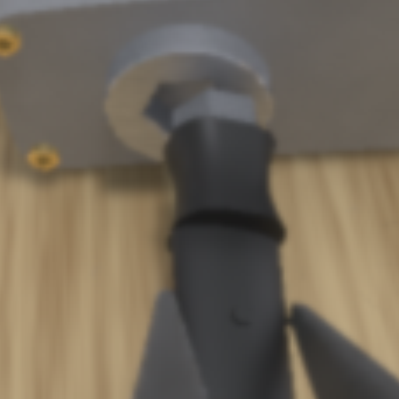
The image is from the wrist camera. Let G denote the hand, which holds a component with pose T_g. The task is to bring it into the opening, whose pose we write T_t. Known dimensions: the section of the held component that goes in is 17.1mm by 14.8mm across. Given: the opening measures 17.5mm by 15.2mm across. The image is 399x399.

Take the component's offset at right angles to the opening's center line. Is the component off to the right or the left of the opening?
It's off to the right.

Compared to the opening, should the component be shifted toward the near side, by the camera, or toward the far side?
Toward the far side, 2 mm.

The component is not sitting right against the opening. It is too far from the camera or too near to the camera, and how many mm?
Too near to the camera, by 2 mm.

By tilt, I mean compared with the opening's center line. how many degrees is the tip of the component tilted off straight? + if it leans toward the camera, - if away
+2.0°

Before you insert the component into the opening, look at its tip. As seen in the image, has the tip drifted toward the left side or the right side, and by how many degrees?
The left side, 2.4 degrees

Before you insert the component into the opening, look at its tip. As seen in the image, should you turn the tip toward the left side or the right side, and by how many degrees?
The right side, 2.4 degrees
